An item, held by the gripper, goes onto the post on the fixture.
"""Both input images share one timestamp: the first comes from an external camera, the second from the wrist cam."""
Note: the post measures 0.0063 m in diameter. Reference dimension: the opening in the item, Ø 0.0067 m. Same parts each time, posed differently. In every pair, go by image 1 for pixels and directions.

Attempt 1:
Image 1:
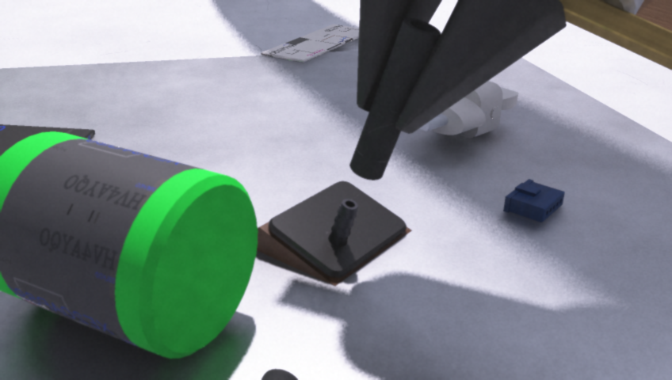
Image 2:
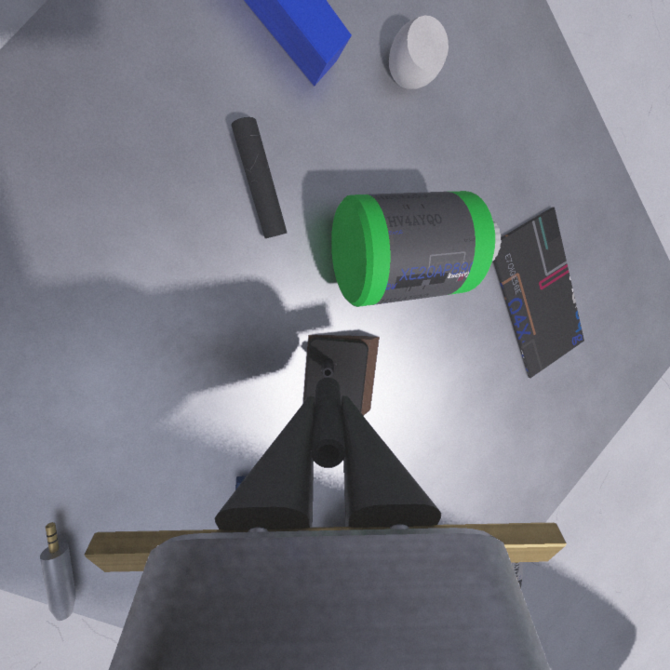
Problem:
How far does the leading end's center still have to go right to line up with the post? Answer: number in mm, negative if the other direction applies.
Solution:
-1.2

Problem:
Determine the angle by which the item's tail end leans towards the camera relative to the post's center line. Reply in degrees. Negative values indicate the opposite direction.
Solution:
-5

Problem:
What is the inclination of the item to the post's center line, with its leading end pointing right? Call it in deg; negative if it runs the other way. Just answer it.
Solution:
-2

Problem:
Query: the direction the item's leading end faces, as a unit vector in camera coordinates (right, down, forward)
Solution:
[-0.30, 0.81, 0.51]

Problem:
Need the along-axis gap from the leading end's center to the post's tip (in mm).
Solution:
11.2 mm

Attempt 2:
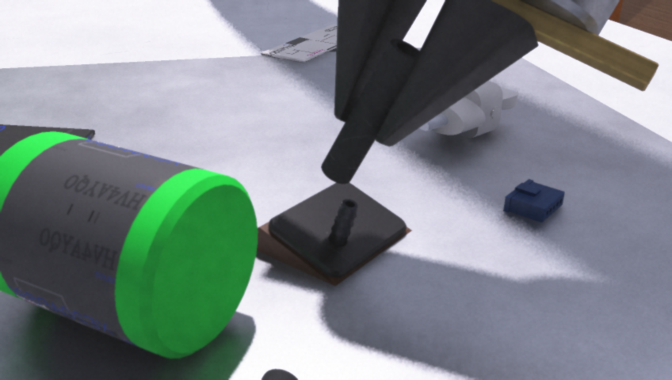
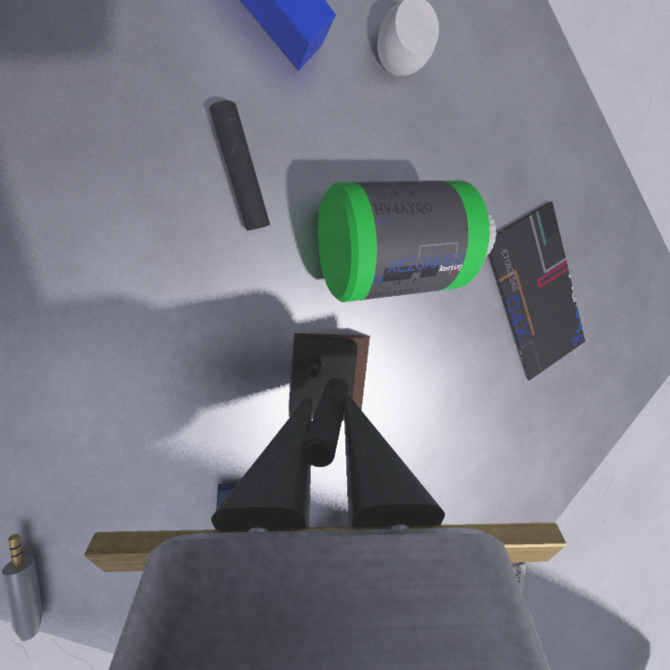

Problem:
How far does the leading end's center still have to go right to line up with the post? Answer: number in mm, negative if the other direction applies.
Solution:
+7.1

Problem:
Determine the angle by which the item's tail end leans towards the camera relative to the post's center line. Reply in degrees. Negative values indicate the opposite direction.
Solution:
-2

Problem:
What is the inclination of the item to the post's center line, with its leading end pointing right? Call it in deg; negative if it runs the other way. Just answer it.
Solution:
-11

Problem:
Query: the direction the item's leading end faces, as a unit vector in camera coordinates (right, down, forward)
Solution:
[-0.43, 0.72, 0.54]

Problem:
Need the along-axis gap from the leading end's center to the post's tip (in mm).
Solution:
2.4 mm
